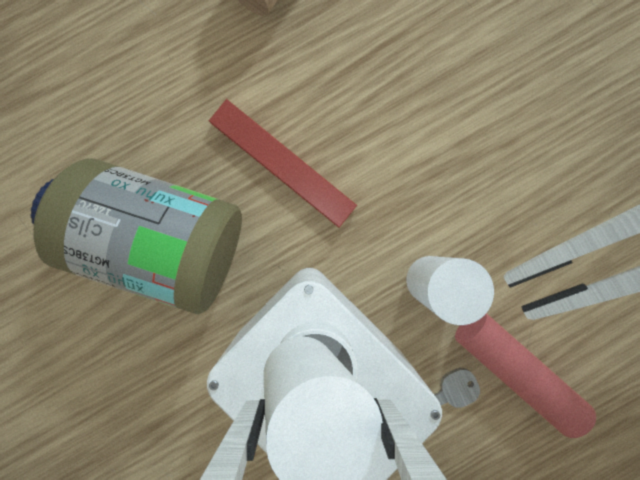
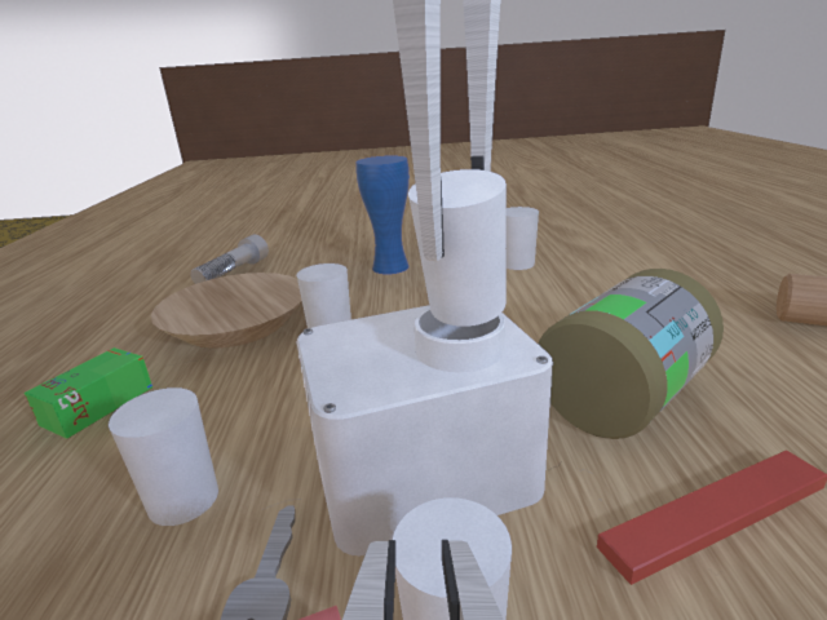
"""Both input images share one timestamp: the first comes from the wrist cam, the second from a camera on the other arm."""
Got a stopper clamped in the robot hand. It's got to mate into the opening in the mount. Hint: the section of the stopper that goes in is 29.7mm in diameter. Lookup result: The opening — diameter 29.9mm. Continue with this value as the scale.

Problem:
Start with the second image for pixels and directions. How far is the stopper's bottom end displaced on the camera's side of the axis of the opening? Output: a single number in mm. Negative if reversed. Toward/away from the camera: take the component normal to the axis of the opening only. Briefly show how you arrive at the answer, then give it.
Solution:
The second image: tip at (467, 303), opening at (459, 320)
The first image: tip at (300, 373), opening at (315, 371)
Let g be the gap along the axis, d the offset away from the second image's camera, and s the offset to the right in the second image
s ≈ 3.3 mm
In the second image it looks 6.3 mm out along the axis: 0.89 g + 0.45 d = 6.3
In the first image it looks -5.8 mm across the axis (right is positive): -0.93 d - 0.36 s = -5.8
Solving: g = 4.6 mm, d = 5.0 mm
Answer: -5.0
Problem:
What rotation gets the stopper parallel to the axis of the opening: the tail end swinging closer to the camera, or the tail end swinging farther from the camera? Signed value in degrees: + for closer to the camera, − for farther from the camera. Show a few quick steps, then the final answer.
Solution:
If it were straight, the stopper would be seen about 65° from end-on
It's seen about 56° from end-on
Its tail end leans 65 - 56 = 9° closer to the camera, so its tip points farther from the camera
Answer: -9
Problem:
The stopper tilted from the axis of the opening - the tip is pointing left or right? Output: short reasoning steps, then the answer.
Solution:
Tip at (467, 303)
30 mm back along its center line: (460, 231)
If it were straight, that would be at (466, 225)
The difference has a component of 5.7 px left
At about 2.92 px/mm, that's 5.7 / 2.92 = 2.0 mm
Its tail end leans asin(2.0 / 30) = 4° that way, so its tip points right
Answer: right
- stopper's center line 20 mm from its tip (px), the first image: (309, 395)
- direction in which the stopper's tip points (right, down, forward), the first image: [-0.19, 0.01, 0.98]
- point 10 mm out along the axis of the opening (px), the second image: (458, 295)
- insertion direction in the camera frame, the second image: [0.06, 0.90, 0.43]
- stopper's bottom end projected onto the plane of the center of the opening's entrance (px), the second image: (467, 314)
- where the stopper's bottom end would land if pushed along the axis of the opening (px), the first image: (300, 369)
